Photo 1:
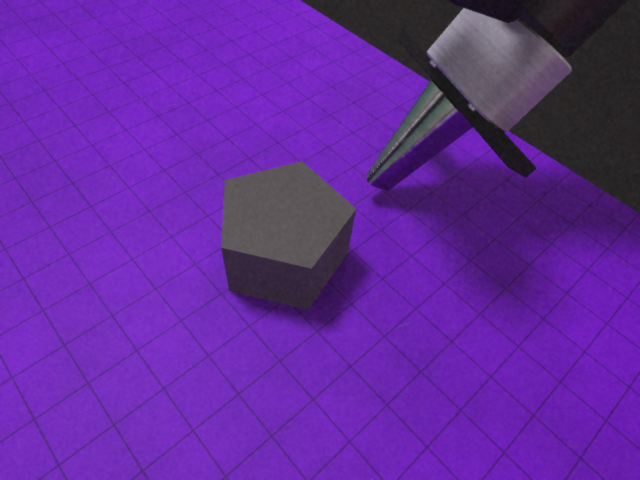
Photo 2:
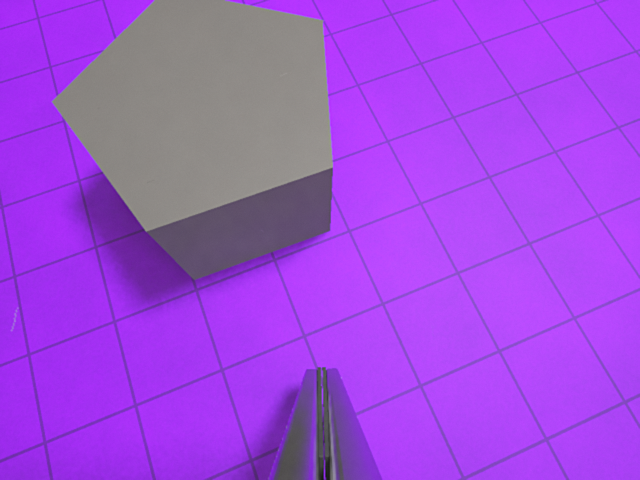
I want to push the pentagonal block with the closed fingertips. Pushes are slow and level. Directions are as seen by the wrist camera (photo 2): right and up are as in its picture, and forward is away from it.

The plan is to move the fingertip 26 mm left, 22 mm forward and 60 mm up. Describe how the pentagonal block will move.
It slides along with almost no turn.
